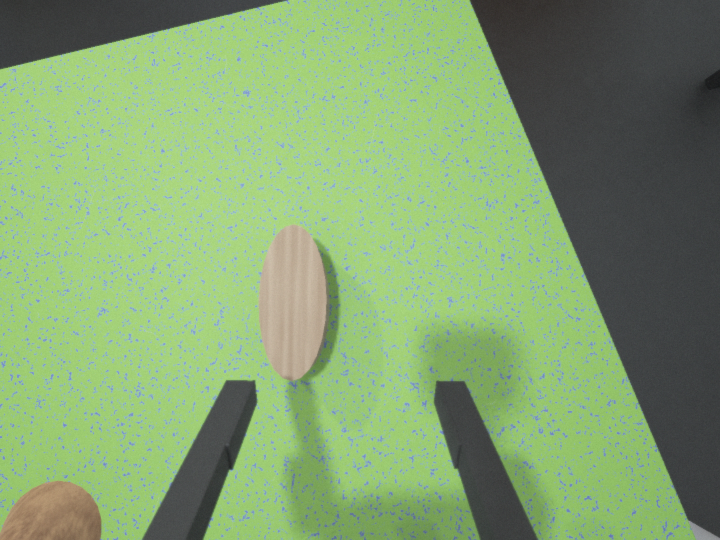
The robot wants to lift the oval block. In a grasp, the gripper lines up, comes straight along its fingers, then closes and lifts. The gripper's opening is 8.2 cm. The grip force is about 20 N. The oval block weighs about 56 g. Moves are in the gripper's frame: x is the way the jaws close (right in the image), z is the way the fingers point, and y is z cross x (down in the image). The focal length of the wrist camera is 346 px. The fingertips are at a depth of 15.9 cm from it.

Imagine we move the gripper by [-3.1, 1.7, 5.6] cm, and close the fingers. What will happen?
It's held firmly, and lifts cleanly.

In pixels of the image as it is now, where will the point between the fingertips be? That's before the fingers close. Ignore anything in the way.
[298, 352]
